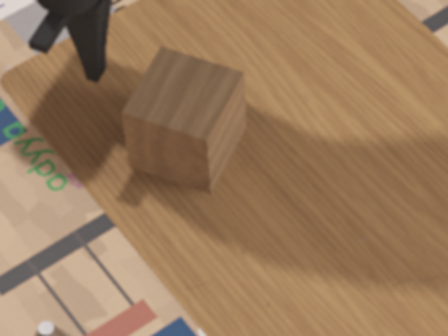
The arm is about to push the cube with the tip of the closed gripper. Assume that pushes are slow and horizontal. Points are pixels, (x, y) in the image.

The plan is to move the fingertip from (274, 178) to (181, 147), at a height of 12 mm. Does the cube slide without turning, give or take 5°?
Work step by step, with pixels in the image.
In the image, it goes mostly left.
The center of mass is at (186, 120). Projected to the push's height, it's at (187, 133).
The push's line passes below the center of mass.
Pushing left, below the center of mass, turns it clockwise.
Answer: No.
